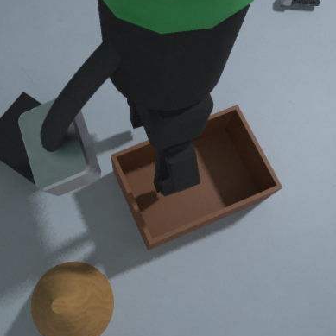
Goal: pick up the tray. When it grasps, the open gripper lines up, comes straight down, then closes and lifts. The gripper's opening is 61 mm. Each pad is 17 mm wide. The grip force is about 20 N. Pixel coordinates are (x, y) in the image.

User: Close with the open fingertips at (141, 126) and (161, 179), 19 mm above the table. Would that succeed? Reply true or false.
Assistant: true
